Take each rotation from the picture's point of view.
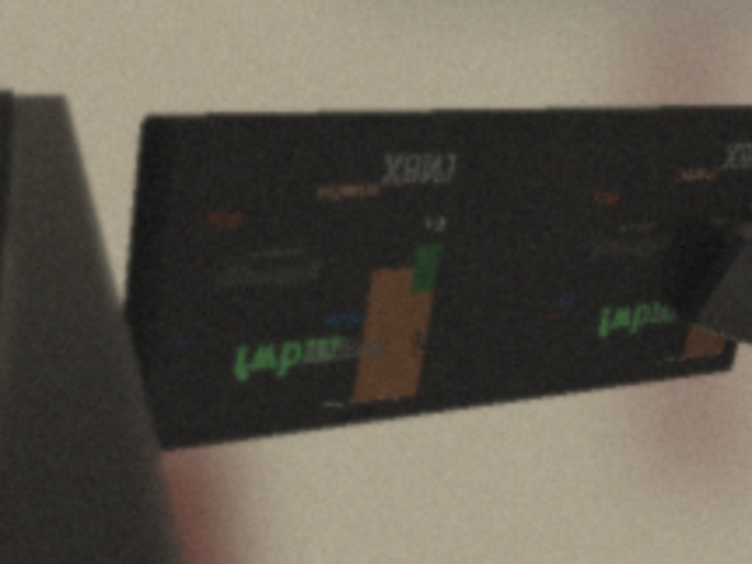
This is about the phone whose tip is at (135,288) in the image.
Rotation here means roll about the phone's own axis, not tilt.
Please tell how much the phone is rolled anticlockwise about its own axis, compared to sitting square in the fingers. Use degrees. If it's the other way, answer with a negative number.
+15
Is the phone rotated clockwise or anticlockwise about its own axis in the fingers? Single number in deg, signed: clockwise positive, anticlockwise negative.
-15
